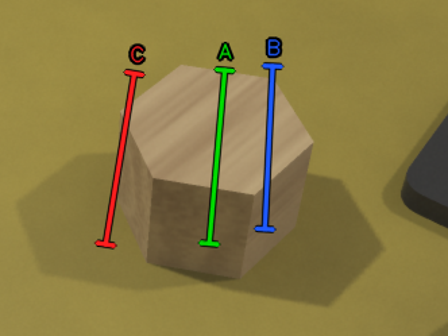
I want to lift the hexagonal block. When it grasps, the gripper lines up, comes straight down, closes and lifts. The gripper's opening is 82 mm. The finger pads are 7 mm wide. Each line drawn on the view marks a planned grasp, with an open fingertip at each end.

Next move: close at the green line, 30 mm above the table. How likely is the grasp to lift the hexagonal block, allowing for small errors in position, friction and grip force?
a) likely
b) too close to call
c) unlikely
a
